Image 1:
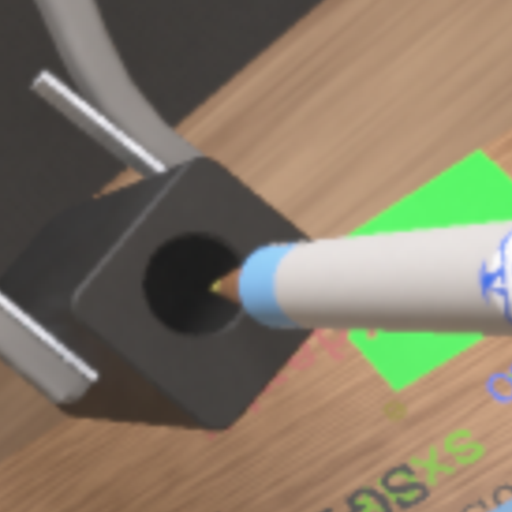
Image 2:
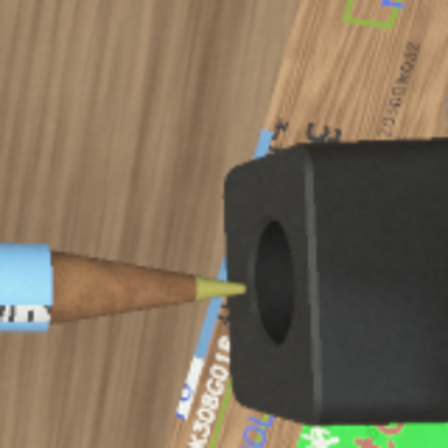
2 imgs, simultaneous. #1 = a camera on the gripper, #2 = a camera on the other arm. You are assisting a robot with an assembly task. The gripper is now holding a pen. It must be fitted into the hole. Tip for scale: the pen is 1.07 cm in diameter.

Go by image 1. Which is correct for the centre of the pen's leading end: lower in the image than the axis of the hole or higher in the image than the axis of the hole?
lower
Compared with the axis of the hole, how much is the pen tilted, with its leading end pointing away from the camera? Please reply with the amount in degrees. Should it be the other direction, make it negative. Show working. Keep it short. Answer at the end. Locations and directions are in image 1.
Leading end at [215, 287]
50 mm back along its center line: [379, 282]
If it were straight, that would be at [383, 261]
The difference has a component of 7.4 px closer to the camera
At about 9.21 px/mm, that's 7.4 / 9.21 = 0.8 mm
Its rear end leans asin(0.8 / 50) = 1° that way, so its leading end points farther from the camera
Answer: 1
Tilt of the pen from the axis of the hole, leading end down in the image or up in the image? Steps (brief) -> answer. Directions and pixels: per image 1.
Leading end at [215, 287]
50 mm back along its center line: [379, 282]
If it were straight, that would be at [383, 261]
The difference has a component of 20.2 px down in the image
At about 9.13 px/mm, that's 20.2 / 9.13 = 2.2 mm
Its rear end leans asin(2.2 / 50) = 3° that way, so its leading end points up in the image
Answer: up
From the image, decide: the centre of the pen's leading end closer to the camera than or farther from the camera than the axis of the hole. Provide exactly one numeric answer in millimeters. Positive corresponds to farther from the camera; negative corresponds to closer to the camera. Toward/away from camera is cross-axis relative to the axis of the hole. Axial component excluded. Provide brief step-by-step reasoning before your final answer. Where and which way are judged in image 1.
Image 1: leading end at [215, 287], hole at [197, 285]
Image 2: leading end at [243, 288], hole at [270, 282]
Let g be the gap along the axis, d the offset away from image 1's camera, and s the offset downward in image 1
s ≈ 0.8 mm
In image 1 it looks 2.3 mm out along the axis: 0.34 g + 0.94 d = 2.3
In image 2 it looks 2.9 mm out along the axis: 0.95 g + 0.21 d + 0.25 s = 2.9
Solving: g = 2.5 mm, d = 1.5 mm
Answer: 1.5
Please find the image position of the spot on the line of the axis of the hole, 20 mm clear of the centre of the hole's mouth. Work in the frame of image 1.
[252, 276]
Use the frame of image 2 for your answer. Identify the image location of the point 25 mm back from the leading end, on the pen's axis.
[30, 287]
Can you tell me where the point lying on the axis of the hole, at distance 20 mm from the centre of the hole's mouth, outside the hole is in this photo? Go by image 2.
[97, 287]
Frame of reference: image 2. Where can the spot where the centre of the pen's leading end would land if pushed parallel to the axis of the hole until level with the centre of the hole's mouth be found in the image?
[265, 288]
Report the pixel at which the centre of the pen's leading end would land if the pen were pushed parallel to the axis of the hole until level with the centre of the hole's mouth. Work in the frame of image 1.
[209, 288]
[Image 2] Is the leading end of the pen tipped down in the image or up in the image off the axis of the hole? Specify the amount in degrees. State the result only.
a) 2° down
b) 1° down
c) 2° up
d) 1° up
a
